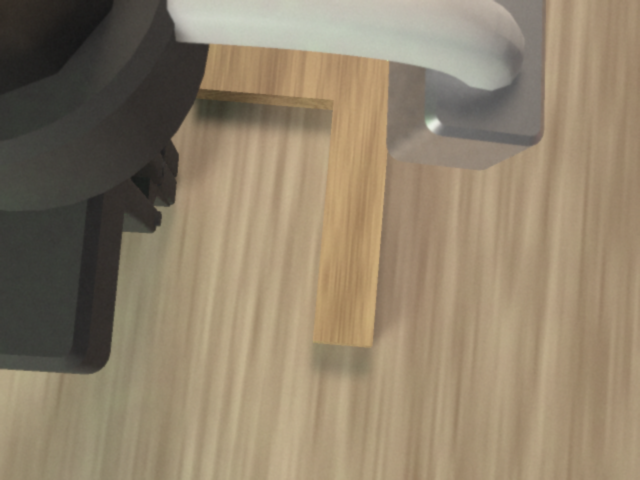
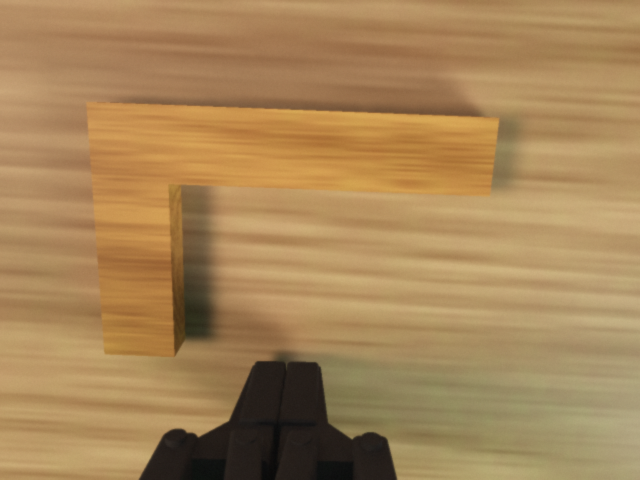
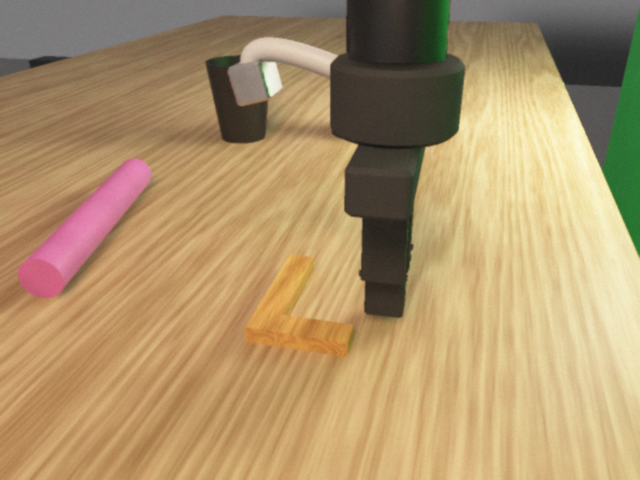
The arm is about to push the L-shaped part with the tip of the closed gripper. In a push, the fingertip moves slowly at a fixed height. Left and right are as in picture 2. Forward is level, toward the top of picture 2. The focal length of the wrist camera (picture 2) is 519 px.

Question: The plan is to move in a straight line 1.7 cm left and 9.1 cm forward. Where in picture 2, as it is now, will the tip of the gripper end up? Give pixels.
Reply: (211, 74)

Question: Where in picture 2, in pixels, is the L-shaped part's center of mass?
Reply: (242, 188)

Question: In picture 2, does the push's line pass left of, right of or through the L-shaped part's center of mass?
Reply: Through it

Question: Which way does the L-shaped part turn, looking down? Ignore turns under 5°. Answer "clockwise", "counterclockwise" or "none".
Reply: none
